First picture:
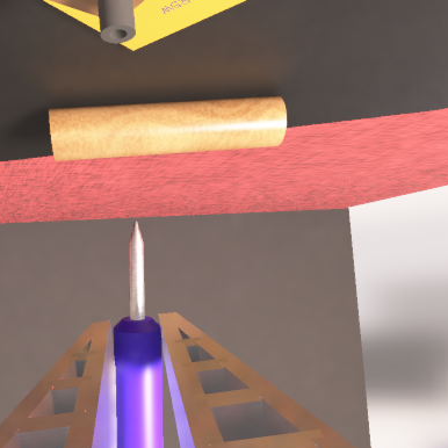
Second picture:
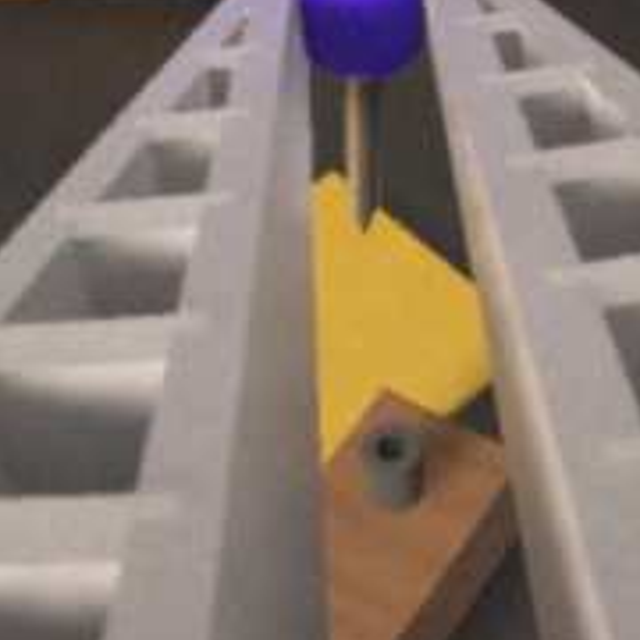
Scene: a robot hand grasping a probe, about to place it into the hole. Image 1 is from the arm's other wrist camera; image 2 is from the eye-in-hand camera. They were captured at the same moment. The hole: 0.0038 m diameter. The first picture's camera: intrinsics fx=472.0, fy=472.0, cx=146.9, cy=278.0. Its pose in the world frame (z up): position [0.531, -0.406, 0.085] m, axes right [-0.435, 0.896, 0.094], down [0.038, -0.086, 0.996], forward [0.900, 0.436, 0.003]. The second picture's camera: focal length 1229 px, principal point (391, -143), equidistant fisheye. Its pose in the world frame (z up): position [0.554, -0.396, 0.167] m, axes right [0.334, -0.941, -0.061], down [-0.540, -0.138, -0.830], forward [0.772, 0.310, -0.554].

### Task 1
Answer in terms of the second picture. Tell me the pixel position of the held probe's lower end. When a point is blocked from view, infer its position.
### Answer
(363, 234)
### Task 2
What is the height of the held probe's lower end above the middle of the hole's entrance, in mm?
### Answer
38.3
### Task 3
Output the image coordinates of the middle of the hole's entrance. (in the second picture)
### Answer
(390, 447)
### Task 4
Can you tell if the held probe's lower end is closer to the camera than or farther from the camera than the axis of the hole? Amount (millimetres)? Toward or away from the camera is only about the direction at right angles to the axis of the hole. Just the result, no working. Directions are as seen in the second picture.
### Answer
2.8 mm farther
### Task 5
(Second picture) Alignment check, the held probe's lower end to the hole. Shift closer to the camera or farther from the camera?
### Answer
Closer
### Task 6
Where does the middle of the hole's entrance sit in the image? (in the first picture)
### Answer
(118, 34)
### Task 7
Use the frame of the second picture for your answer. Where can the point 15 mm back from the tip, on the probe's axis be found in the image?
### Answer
(362, 114)
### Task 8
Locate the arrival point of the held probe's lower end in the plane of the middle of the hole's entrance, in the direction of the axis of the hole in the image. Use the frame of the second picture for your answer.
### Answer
(388, 428)
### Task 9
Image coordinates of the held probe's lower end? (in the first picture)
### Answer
(135, 220)
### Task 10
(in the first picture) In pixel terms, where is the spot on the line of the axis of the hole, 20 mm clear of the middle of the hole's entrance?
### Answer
(127, 131)
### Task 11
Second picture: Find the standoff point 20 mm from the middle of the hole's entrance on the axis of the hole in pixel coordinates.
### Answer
(379, 359)
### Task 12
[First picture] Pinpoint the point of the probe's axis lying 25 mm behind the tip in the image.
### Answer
(137, 335)
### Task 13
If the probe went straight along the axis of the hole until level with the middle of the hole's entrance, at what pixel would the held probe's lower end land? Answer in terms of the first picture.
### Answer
(118, 41)
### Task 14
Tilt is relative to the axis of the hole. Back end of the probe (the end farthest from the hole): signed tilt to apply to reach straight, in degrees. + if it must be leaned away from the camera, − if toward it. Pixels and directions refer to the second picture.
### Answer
-6.8°
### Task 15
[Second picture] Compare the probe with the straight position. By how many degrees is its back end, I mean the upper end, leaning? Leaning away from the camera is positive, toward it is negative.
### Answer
+6.8°
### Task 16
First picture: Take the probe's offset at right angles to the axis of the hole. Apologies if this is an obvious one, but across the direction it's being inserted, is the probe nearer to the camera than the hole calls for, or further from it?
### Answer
further
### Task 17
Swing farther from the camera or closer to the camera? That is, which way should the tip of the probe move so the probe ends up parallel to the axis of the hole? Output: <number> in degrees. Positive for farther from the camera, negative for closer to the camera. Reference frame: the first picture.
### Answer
6.8
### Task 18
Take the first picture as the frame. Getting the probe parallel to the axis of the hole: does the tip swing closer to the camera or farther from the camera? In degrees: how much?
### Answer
6.8° farther
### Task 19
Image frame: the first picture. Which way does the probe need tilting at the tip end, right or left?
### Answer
Left
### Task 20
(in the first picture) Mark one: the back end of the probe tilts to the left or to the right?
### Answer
left
